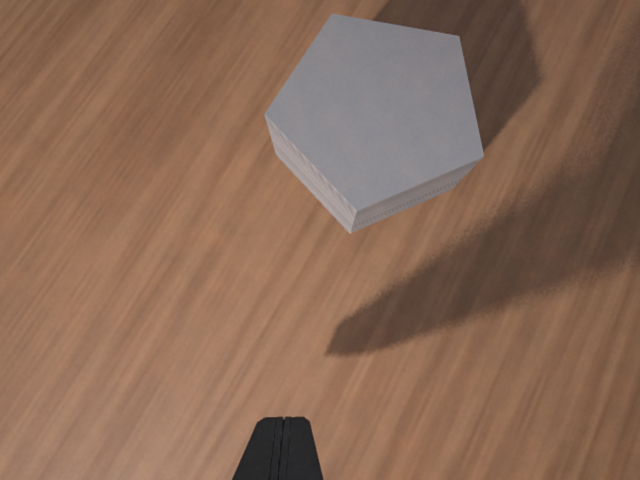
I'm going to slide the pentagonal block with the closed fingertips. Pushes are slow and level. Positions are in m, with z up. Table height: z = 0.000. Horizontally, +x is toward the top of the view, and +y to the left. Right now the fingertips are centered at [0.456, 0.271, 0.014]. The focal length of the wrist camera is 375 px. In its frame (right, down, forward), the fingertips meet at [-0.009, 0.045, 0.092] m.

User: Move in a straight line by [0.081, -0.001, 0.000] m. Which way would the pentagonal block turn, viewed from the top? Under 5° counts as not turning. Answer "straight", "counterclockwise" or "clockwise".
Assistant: clockwise

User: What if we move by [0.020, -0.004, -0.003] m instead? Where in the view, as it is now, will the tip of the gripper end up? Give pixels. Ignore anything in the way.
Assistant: [303, 338]
